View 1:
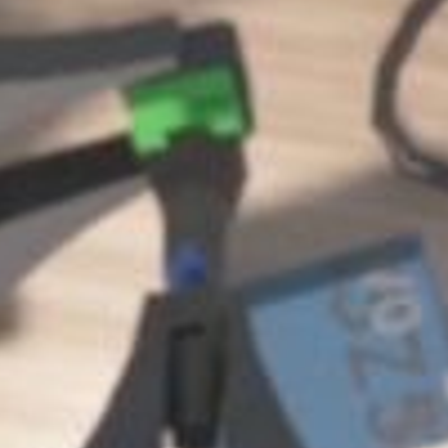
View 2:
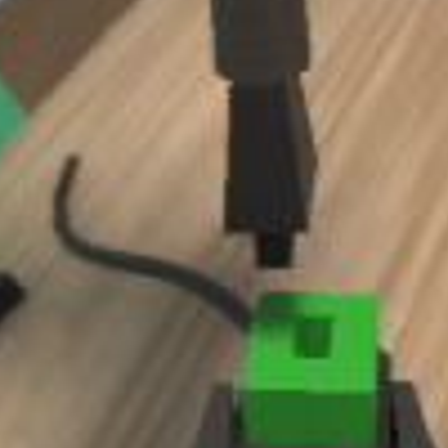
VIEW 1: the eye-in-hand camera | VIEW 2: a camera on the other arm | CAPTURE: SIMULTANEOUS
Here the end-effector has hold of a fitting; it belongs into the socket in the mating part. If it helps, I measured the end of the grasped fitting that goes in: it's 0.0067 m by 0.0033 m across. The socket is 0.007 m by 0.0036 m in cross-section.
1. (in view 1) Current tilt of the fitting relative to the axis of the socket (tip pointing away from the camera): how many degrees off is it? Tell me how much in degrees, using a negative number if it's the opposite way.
2
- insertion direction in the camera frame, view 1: [0.06, -0.72, 0.69]
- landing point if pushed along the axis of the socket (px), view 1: (195, 113)

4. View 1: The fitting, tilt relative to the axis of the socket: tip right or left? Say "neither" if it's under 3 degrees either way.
neither
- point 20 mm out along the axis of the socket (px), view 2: (307, 153)

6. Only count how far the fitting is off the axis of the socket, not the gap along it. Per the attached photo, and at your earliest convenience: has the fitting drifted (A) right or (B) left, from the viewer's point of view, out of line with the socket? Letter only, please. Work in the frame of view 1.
A

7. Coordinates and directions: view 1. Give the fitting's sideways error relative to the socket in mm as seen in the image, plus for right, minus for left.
+1.2 mm

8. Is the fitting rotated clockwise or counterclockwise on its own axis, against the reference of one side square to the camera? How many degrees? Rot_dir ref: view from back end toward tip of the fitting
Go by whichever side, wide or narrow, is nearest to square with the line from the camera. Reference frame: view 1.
Unclear from this view: somewhere between 2 degrees clockwise and 26 degrees counterclockwise. A closer look or another angle would help.
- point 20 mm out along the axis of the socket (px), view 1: (184, 208)
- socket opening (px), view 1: (187, 135)
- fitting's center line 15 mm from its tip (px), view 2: (266, 106)
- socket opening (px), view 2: (312, 335)
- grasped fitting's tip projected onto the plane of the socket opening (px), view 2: (280, 322)
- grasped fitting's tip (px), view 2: (277, 251)

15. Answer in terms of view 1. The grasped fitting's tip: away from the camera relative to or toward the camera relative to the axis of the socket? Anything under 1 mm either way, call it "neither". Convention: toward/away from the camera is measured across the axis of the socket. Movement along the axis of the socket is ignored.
toward

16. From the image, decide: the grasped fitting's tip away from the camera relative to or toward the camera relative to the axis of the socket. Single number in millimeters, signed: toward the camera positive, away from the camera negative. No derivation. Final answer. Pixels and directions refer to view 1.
3.8
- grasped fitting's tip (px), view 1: (195, 141)
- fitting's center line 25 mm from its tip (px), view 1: (195, 238)
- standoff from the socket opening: 8.4 mm
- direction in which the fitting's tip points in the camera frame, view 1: [0.04, -0.70, 0.71]

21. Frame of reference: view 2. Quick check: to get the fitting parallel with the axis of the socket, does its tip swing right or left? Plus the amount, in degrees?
left, 1 degree
